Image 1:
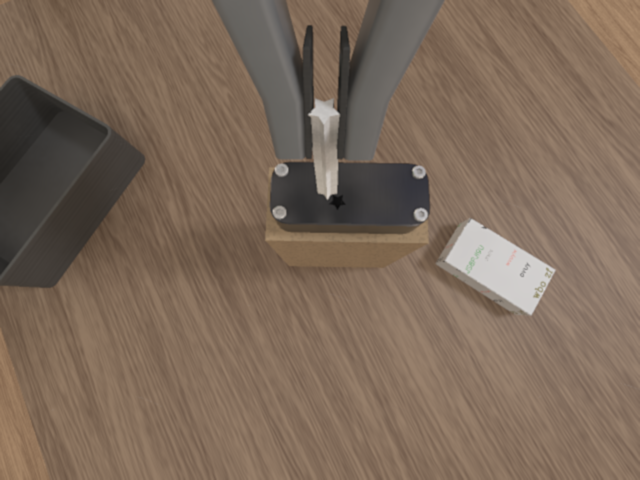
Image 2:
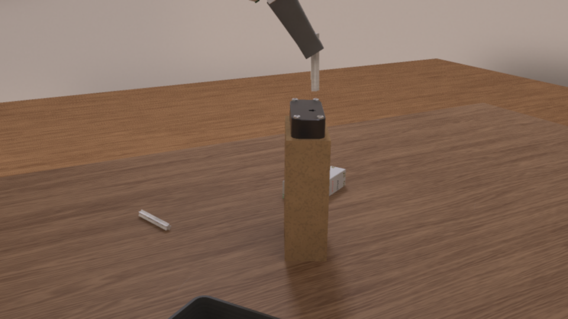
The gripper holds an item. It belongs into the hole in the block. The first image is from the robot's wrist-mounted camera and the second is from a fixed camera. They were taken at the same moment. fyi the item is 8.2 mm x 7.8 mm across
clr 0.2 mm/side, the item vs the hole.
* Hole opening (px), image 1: (337, 201)
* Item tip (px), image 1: (327, 190)
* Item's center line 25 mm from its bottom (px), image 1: (326, 163)
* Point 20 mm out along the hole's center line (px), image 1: (339, 187)
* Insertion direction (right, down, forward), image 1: [0.01, 0.19, 0.98]
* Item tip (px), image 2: (314, 90)
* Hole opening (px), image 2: (311, 110)
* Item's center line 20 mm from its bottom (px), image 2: (314, 70)
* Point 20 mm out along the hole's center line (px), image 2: (312, 90)
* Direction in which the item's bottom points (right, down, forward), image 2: [0.02, 0.93, 0.36]
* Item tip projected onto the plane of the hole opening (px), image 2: (314, 111)
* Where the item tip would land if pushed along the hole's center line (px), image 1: (326, 205)
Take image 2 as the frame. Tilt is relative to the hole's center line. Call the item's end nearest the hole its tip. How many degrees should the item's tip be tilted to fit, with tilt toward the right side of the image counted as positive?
-2°
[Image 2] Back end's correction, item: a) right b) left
a
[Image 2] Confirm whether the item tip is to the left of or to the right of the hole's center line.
Right
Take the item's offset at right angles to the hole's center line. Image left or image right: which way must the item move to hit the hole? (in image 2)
Image left
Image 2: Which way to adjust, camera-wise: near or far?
Far.
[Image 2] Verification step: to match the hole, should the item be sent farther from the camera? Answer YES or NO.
YES
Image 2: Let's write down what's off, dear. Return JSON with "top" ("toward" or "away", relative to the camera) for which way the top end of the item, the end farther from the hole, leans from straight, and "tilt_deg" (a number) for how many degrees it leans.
{"top": "toward", "tilt_deg": 2}
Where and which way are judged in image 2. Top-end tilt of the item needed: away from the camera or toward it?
The top end needs tilting 2° away from the camera.
